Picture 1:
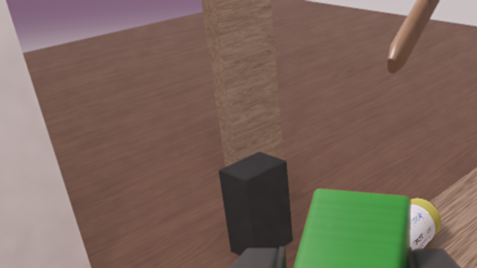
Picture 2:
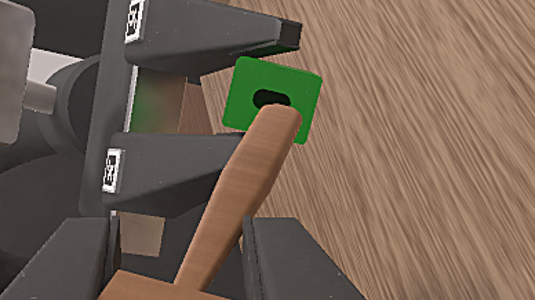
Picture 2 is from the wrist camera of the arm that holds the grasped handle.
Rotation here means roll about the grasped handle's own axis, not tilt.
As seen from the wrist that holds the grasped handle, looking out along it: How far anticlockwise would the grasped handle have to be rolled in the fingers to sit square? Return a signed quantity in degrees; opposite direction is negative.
+8.4

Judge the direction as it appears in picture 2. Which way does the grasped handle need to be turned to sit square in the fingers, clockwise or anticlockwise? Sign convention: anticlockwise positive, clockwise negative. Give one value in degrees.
+8.4

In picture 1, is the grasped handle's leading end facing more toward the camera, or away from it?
toward

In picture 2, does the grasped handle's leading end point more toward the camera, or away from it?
away

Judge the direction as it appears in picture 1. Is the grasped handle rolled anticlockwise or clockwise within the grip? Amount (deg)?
8.4° anticlockwise
